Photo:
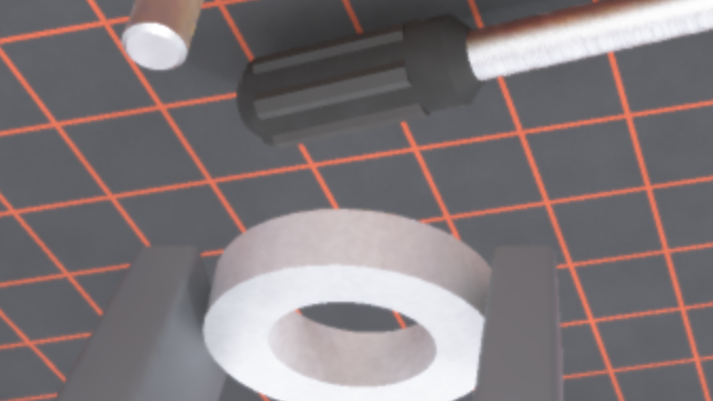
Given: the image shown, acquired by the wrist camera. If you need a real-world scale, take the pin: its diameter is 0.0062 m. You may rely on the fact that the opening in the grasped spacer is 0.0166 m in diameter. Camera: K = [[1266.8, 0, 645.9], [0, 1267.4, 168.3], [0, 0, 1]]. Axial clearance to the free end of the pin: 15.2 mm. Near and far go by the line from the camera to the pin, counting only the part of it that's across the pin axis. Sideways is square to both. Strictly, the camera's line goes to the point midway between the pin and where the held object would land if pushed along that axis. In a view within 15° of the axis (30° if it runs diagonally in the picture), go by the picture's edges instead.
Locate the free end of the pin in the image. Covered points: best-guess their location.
(153, 50)
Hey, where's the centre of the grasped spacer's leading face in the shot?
(360, 290)
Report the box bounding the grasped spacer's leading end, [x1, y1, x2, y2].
[216, 206, 500, 361]
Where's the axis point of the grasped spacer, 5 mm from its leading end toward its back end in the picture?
(355, 332)
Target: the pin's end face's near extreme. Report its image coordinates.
(155, 32)
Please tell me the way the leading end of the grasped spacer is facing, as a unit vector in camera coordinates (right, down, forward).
[-0.03, -0.78, 0.62]
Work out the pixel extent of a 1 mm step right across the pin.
10.8
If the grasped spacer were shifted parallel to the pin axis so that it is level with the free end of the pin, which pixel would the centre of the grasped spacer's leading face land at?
(376, 181)
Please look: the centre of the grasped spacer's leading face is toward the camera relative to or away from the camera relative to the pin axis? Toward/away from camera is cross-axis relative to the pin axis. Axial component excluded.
away
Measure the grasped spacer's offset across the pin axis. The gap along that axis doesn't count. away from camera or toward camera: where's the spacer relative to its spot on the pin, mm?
away from camera, 12.0 mm
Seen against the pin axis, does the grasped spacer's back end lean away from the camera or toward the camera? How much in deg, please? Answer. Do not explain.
away, 4 degrees
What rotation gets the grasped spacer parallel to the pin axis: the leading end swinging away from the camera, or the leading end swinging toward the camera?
away
